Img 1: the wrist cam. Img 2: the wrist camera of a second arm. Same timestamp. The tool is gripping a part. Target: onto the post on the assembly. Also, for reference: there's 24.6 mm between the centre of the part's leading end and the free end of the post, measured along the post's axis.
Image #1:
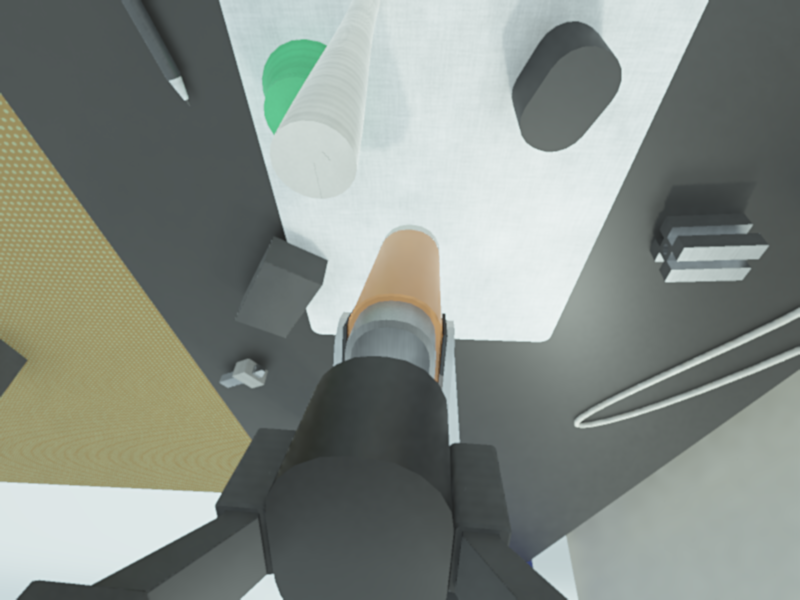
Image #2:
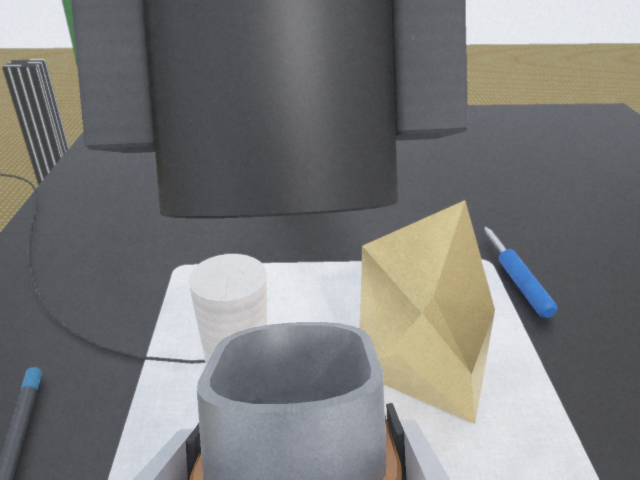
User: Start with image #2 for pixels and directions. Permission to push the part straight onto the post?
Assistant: Yes. It's lined up and straight, so slide it straight on.
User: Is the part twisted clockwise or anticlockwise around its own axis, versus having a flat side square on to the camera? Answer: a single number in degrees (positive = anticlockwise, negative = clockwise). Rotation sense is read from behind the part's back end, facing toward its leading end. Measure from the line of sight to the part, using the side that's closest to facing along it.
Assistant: -3
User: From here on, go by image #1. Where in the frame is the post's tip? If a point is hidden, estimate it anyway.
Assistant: (389, 381)
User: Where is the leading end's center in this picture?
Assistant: (379, 437)
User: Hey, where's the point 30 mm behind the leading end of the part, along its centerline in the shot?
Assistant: (359, 550)
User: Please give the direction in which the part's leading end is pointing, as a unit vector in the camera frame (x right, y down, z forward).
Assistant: [0.08, -0.39, 0.92]
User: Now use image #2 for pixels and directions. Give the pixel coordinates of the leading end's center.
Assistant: (284, 204)
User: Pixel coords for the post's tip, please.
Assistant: (292, 356)
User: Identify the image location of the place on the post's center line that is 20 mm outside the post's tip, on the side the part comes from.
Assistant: (285, 233)
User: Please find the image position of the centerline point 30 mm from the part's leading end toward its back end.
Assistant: (273, 5)
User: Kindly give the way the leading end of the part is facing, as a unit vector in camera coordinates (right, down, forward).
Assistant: [0.05, 0.99, 0.11]
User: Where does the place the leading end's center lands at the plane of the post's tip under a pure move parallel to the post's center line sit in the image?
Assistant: (292, 356)
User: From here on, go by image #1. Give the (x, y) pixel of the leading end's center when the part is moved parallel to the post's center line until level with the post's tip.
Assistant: (389, 381)
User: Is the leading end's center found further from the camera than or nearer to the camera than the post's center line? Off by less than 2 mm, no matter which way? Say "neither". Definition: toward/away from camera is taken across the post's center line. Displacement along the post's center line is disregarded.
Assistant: neither
